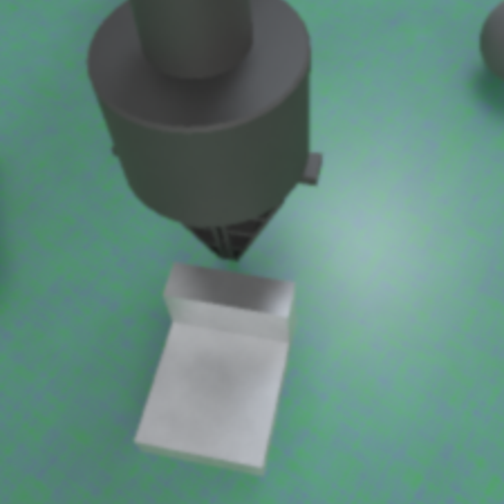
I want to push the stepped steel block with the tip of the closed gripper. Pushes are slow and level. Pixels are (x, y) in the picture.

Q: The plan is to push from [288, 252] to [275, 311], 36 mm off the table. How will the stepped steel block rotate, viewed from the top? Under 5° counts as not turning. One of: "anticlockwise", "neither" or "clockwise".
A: clockwise
